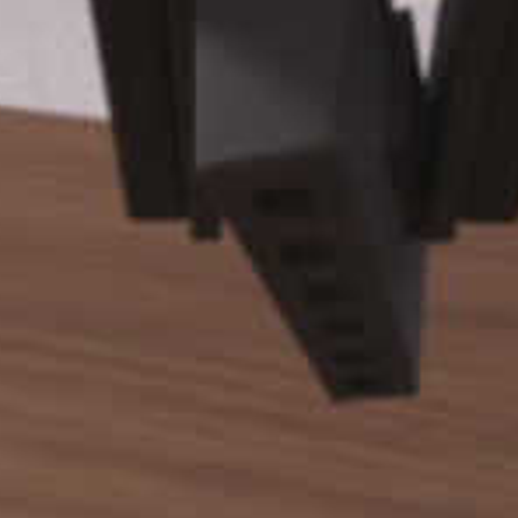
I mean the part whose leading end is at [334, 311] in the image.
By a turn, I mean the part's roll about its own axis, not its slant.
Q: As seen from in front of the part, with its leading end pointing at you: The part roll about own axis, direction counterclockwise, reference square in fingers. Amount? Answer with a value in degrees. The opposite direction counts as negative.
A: 15

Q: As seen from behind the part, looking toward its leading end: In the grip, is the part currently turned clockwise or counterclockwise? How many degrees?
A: Clockwise, 15 deg
